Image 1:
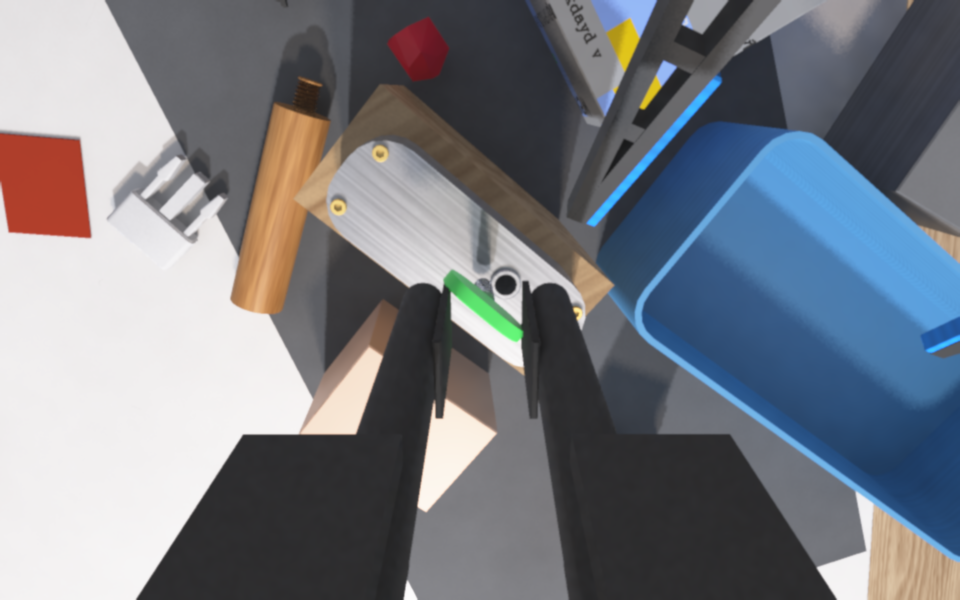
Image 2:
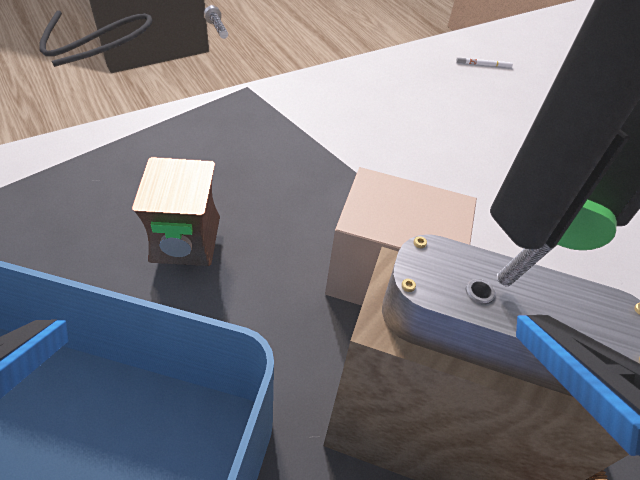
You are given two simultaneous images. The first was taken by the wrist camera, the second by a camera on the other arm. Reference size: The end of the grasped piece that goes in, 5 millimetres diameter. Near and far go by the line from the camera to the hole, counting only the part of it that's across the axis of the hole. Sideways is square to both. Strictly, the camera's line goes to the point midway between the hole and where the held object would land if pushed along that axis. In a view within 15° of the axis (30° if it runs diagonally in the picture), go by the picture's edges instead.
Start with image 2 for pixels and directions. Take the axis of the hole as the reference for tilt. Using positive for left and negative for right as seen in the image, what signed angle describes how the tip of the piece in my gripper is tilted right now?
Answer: 10°
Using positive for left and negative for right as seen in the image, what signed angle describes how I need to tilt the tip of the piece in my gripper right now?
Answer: -10°
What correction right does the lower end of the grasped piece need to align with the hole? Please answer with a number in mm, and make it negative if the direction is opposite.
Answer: -3.9
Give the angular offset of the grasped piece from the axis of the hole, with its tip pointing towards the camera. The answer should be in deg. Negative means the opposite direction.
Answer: -3
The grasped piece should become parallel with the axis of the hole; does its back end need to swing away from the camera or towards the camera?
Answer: Away
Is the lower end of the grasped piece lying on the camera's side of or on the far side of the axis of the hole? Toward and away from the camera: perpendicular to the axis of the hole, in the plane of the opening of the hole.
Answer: Far side
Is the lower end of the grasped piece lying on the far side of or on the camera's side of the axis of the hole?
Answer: Far side
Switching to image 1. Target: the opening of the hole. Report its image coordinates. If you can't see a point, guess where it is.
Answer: (505, 285)
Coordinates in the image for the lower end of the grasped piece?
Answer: (483, 287)
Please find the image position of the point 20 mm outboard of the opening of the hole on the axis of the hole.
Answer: (513, 310)
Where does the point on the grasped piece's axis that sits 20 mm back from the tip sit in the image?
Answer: (483, 298)
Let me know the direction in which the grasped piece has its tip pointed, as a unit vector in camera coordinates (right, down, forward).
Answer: [-0.02, -0.16, 0.99]
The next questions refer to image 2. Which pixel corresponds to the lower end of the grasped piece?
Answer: (504, 279)
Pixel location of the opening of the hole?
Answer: (481, 289)
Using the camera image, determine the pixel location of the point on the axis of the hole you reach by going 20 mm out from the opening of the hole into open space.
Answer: (506, 246)
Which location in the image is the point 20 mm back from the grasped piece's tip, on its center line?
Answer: (543, 243)
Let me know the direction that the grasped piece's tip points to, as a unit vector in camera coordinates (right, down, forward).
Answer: [-0.19, 0.51, 0.84]
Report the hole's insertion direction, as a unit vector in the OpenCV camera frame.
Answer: [-0.08, 0.64, 0.77]
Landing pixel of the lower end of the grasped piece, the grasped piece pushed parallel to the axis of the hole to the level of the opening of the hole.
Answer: (500, 285)
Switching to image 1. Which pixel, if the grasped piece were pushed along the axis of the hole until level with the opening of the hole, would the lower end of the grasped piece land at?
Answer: (482, 283)
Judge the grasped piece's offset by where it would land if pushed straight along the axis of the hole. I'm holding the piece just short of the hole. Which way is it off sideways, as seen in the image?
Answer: Left.
